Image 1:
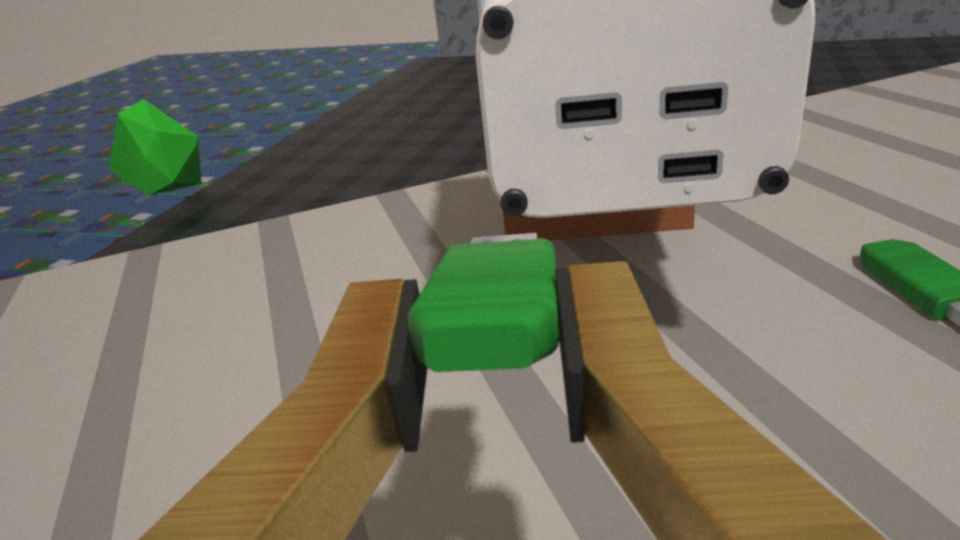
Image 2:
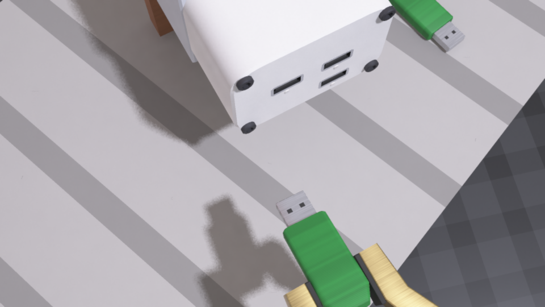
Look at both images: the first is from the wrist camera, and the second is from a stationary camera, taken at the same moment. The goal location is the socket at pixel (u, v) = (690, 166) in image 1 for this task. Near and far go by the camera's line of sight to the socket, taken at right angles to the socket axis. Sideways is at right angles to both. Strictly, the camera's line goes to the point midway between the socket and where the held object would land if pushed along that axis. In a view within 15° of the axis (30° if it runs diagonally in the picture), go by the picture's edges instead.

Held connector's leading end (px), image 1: (505, 246)
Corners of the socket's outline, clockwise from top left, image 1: (663, 159), (718, 154), (716, 173), (662, 178)
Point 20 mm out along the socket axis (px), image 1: (713, 201)
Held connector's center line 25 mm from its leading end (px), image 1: (494, 285)
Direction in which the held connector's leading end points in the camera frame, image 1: [0.10, -0.26, 0.96]
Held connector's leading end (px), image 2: (289, 199)
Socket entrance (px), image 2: (333, 78)
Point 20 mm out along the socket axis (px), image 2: (358, 116)
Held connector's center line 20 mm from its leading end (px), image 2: (313, 240)
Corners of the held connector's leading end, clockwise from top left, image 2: (275, 203), (303, 189), (303, 195), (276, 208)
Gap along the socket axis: 37.7 mm
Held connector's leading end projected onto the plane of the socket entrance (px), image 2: (243, 120)
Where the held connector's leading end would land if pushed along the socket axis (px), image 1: (505, 172)

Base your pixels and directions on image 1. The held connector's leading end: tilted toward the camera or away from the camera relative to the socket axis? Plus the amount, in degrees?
14.5° away

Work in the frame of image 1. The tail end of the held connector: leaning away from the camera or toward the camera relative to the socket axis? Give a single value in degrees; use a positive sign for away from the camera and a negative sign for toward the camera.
-14.5
